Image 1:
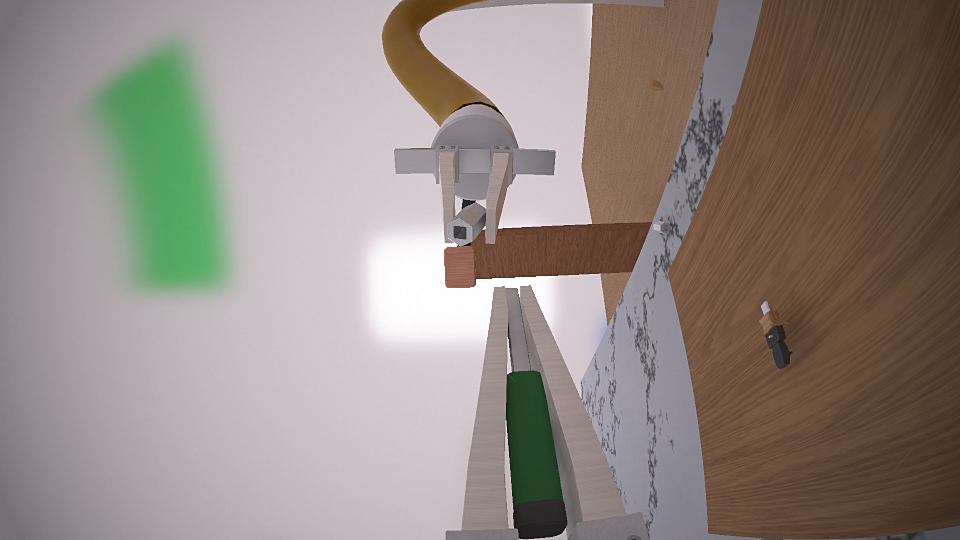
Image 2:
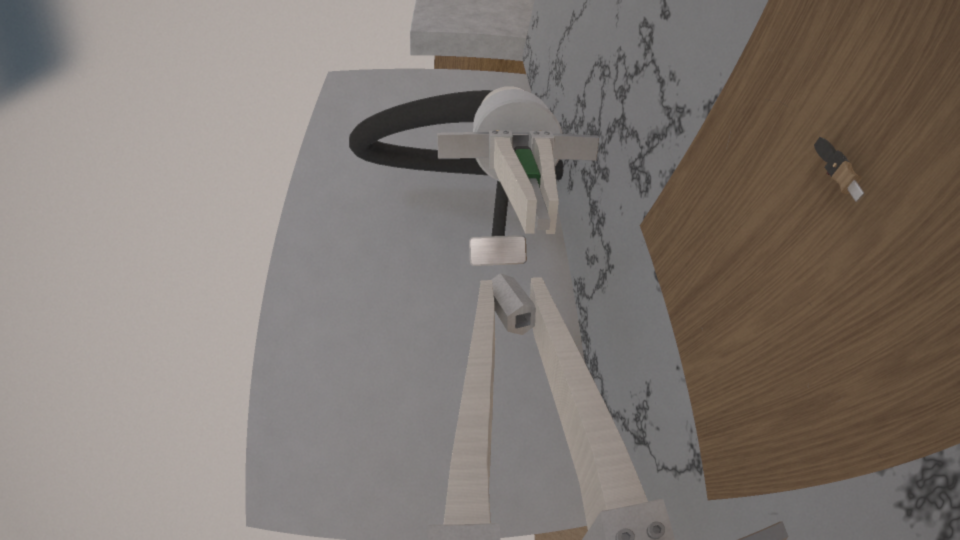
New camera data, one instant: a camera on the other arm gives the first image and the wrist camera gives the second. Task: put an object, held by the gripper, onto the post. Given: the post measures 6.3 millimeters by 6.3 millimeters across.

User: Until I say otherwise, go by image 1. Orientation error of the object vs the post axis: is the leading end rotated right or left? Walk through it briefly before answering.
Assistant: Leading end at [460, 232]
20 mm back along its center line: [472, 219]
If it were straight, that would be at [460, 215]
The difference has a component of 11.1 px right
At about 1.87 px/mm, that's 11.1 / 1.87 = 5.9 mm
Its back end leans asin(5.9 / 20) = 17° that way, so its leading end points left
Answer: Left

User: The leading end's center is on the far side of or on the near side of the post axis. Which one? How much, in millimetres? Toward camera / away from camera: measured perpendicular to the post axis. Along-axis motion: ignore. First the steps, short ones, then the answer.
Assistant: Leading end at [460, 232], post at [510, 293]
Gap along the axis ≈ 27.9 mm
Pushed straight on, it lands at [458, 263]
Its miss has a component of 33.2 px to the near side
Scale that way ≈ 1.86 px/mm
Offset = 33.2 / 1.86 = 17.8 mm
Answer: Near side, 17.8 mm

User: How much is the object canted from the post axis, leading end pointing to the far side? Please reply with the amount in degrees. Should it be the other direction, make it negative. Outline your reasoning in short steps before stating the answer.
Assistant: Leading end at [460, 232]
20 mm back along its center line: [472, 219]
If it were straight, that would be at [460, 215]
The difference has a component of 3.9 px to the far side
At about 1.68 px/mm, that's 3.9 / 1.68 = 2.3 mm
Its back end leans asin(2.3 / 20) = 7° that way, so its leading end points to the near side
Answer: -7

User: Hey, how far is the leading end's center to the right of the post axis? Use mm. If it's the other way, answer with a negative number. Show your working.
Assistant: Leading end at [460, 232], post at [510, 293]
Gap along the axis ≈ 27.9 mm
Pushed straight on, it lands at [458, 263]
Its miss has a component of 50.2 px left
Scale that way ≈ 2.27 px/mm
Offset = 50.2 / 2.27 = 22.1 mm
Answer: -22.1

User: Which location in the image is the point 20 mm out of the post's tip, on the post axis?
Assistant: [507, 269]

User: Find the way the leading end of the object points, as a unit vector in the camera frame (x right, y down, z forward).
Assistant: [-0.28, 0.44, -0.85]

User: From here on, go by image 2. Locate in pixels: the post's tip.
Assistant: [543, 224]

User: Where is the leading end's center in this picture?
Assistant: [500, 287]

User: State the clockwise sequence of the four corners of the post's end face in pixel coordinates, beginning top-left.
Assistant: [537, 219], [550, 219], [549, 230], [536, 230]

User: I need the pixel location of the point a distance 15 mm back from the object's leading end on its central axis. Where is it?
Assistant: [512, 305]

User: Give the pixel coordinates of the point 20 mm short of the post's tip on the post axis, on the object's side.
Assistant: [550, 246]

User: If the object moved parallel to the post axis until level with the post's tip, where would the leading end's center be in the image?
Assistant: [497, 253]

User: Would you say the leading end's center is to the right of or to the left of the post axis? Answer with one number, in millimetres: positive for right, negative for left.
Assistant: -25.6
